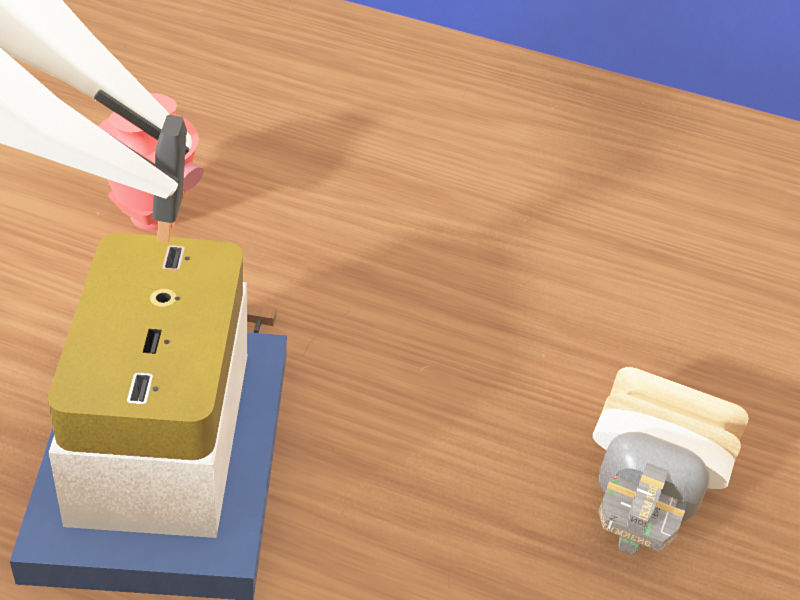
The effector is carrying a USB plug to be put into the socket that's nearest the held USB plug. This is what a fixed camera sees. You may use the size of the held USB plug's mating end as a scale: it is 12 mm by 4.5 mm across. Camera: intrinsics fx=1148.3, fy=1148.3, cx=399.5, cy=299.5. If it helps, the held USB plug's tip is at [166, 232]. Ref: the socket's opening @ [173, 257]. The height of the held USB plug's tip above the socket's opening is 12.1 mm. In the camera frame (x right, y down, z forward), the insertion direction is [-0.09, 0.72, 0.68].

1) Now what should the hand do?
Tilt the USB plug's tail end 5.3° left, pivoting on its leading end. Move the USB plug 2.2 mm right and 1.1 mm to the near side. Then push it straight in.
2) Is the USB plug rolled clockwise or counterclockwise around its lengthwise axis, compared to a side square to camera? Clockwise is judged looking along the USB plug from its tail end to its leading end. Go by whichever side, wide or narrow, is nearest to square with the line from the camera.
clockwise
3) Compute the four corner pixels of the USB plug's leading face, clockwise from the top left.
[163, 221], [175, 223], [168, 243], [157, 241]
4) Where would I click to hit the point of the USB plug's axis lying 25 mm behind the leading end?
[169, 181]
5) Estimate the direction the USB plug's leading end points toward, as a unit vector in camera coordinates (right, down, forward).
[-0.18, 0.71, 0.68]
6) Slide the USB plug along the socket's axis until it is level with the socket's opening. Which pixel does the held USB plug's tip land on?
[167, 256]
